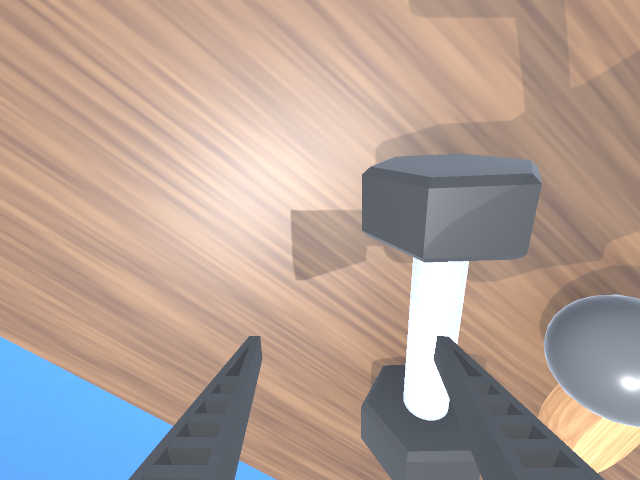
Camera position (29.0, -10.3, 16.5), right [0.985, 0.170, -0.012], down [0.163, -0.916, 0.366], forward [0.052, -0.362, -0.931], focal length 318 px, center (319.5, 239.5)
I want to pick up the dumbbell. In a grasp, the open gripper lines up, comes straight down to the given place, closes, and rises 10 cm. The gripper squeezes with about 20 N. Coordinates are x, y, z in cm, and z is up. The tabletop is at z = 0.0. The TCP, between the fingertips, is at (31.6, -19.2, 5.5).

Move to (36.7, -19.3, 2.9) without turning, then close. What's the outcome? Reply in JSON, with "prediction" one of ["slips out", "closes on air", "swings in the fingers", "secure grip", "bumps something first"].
{"prediction": "secure grip"}

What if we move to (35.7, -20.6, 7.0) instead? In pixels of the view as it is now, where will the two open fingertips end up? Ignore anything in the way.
(352, 415) and (537, 416)

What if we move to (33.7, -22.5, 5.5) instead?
(298, 410) and (457, 411)

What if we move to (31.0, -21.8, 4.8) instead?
(245, 379) and (401, 379)

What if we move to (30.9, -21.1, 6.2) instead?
(238, 392) and (413, 392)

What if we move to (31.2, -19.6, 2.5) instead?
(263, 313) and (406, 313)

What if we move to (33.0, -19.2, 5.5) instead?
(294, 352) and (467, 352)

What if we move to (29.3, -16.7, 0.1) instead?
(243, 239) and (377, 239)

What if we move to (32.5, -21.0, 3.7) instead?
(282, 353) and (430, 353)
